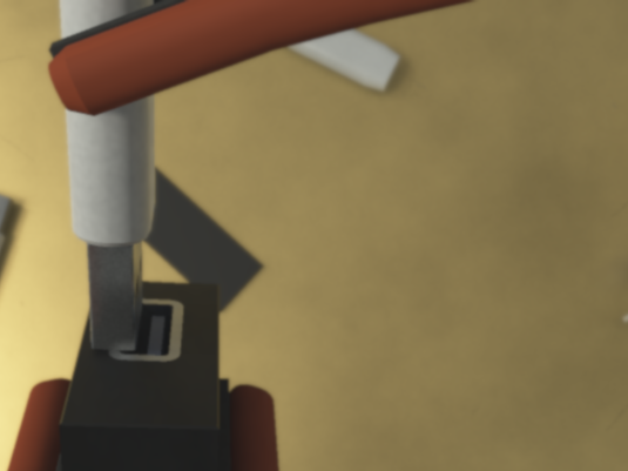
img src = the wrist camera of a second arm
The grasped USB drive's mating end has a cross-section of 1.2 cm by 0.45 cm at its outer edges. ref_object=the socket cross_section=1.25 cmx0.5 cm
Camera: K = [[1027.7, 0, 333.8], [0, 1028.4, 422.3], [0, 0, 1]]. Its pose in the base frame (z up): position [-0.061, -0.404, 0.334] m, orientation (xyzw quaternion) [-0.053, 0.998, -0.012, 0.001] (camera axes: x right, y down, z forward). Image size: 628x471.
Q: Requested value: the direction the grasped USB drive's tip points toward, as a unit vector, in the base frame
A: [0.00, 0.82, -0.58]
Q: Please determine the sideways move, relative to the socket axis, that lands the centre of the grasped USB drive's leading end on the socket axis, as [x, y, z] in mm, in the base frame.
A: [-3.1, -0.2, -0.3]
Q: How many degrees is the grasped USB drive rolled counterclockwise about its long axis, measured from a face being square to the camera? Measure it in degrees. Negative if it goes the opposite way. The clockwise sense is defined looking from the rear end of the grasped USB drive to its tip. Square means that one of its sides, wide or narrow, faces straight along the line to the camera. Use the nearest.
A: -6
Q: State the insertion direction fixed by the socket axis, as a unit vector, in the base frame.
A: [0.00, 0.84, -0.54]
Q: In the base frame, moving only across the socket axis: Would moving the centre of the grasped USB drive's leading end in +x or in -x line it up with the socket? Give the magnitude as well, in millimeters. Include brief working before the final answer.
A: Move right ≈ 3.1 mm, along [-0.97, -0.12, -0.19]
Move away from the camera ≈ -0.3 mm, along [0.23, -0.52, -0.82]
x: 3.1 × -0.97 + -0.3 × 0.23 = -3.1 mm
=> 3.1 mm -x
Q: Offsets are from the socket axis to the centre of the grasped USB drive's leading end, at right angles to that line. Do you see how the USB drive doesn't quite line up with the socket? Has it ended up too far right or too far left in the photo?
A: It's ended up too far left.
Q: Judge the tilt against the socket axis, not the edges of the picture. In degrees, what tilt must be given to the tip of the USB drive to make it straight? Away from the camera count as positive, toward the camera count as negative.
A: -3°
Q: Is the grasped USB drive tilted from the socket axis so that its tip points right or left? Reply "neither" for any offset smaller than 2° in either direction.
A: neither
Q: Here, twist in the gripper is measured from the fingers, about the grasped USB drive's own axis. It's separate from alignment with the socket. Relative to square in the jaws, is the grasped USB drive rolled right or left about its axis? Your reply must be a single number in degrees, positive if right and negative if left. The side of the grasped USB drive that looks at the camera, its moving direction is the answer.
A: 0
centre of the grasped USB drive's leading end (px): [118, 323]
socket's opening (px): [147, 328]
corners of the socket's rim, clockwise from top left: [128, 303], [173, 304], [168, 356], [119, 354]
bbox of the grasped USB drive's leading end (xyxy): [91, 296, 143, 352]
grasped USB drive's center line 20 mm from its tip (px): [112, 141]
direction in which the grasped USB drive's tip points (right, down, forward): [-0.09, 0.83, 0.56]
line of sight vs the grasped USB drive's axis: 61°
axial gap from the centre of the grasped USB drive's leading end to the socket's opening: 0.4 mm
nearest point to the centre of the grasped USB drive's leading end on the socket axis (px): [147, 324]
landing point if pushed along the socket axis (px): [118, 327]
